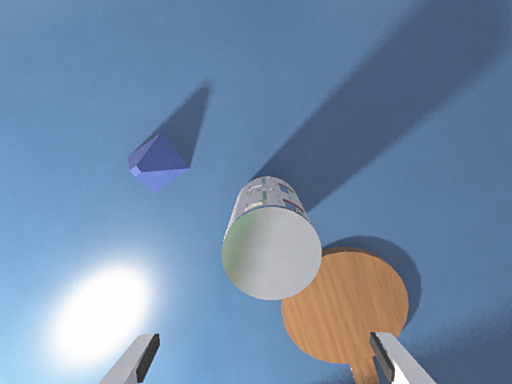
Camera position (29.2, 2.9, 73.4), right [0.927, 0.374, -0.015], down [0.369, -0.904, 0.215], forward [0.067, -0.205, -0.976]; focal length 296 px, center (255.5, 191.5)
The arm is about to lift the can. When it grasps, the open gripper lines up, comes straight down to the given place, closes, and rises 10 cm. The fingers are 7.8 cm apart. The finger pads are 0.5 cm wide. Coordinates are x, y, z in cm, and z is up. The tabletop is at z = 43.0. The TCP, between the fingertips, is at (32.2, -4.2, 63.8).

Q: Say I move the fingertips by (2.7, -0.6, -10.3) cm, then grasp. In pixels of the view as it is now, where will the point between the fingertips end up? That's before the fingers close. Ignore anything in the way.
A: (294, 257)

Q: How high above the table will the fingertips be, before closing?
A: 10.4 cm

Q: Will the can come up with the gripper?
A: No.

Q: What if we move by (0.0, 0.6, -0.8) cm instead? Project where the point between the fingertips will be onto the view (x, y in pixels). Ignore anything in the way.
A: (269, 311)

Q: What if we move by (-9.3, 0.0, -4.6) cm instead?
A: (92, 212)

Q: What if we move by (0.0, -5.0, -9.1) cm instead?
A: (235, 304)

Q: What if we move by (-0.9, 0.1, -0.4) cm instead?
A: (242, 320)

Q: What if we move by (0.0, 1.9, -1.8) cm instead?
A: (281, 271)

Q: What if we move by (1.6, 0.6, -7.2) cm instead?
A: (290, 255)
